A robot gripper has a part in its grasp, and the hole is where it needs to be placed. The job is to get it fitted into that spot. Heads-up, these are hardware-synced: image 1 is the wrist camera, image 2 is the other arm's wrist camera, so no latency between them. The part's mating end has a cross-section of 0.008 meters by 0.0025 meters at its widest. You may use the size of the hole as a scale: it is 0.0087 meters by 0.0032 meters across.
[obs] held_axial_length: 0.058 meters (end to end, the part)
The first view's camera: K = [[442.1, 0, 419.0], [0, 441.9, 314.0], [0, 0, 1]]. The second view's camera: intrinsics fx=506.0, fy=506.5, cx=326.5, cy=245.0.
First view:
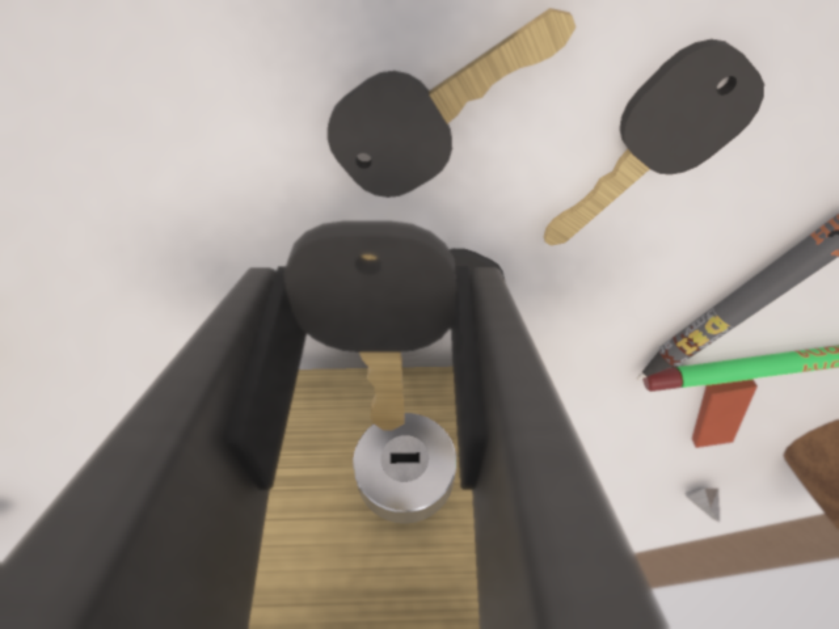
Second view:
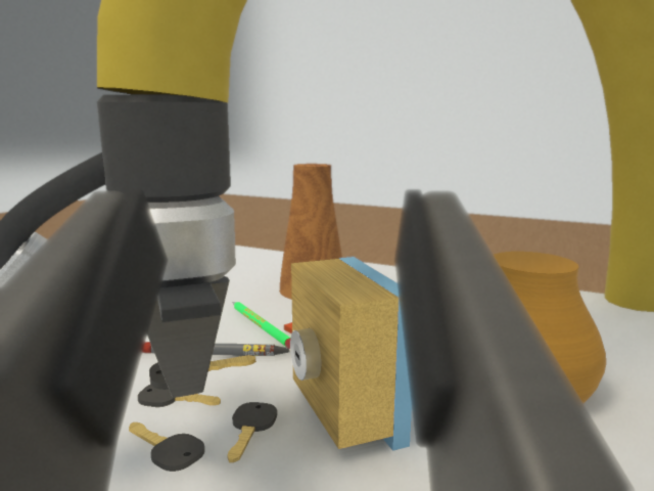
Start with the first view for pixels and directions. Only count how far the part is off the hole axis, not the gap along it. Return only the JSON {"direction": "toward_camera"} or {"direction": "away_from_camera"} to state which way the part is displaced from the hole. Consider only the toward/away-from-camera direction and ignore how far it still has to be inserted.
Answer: {"direction": "toward_camera"}
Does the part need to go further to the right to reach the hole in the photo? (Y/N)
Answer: Y
